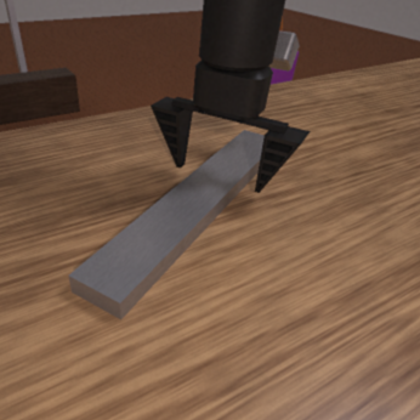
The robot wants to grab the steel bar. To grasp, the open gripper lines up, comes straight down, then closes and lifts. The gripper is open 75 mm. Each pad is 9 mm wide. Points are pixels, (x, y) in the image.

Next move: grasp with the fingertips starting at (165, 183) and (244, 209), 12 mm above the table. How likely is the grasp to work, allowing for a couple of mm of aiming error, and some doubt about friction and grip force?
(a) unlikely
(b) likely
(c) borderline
c
